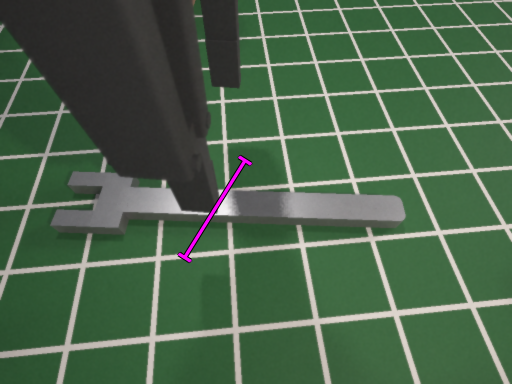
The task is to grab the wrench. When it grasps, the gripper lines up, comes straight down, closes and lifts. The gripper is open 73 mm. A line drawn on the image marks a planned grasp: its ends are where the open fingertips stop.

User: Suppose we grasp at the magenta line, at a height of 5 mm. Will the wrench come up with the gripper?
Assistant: Yes.
